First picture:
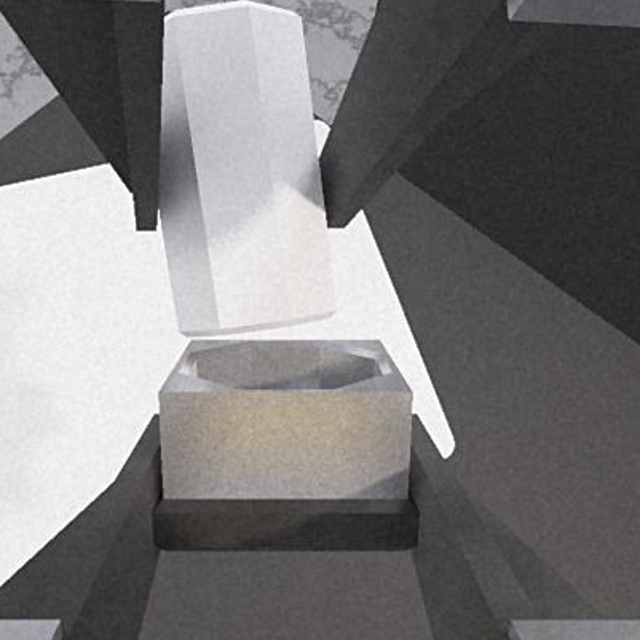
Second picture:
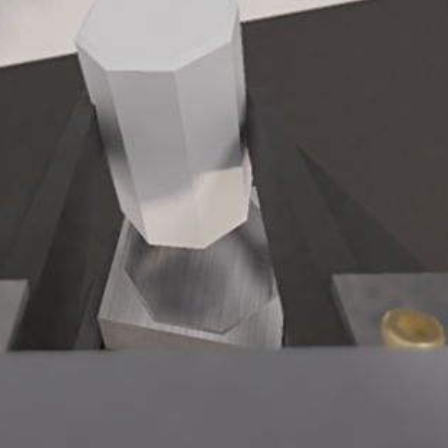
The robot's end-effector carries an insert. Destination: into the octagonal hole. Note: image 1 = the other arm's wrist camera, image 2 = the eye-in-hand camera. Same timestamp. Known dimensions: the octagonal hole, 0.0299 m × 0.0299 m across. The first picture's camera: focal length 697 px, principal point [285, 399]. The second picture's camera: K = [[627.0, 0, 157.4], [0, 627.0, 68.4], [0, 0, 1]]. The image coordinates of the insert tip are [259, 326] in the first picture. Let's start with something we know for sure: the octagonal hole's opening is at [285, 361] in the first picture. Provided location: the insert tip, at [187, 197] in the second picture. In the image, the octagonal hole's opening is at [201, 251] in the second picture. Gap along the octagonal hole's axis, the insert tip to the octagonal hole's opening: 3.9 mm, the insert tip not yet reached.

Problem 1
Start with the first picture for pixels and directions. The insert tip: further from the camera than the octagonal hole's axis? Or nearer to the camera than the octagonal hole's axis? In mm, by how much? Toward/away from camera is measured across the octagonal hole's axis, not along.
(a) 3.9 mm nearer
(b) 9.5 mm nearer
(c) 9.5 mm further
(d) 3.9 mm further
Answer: c
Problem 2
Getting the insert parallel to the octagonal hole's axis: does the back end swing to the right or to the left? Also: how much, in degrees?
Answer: right, 7.6 deg
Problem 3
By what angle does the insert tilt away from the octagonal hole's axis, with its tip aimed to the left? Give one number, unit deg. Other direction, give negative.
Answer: -7.6
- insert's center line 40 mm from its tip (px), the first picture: [224, 77]
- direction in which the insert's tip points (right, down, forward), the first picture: [0.13, 0.98, 0.17]
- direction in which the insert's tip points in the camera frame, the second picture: [0.14, 0.78, 0.62]
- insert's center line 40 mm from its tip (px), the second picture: [161, 46]
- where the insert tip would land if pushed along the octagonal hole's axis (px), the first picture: [259, 348]
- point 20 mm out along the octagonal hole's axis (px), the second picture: [203, 198]
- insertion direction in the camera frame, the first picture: [0.00, 0.96, 0.29]
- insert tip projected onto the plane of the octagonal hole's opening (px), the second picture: [187, 207]
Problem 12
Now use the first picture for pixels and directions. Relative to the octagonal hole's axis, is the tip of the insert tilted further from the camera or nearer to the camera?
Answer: nearer
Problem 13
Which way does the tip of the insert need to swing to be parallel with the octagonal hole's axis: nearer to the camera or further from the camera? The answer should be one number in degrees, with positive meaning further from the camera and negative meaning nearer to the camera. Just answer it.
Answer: 6.9
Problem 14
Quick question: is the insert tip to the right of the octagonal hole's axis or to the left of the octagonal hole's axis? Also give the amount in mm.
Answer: left, 4.2 mm
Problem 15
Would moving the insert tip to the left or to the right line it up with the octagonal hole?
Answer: right
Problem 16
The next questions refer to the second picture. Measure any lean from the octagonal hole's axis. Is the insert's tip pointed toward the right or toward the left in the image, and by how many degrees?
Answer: Toward the right, 6.6°
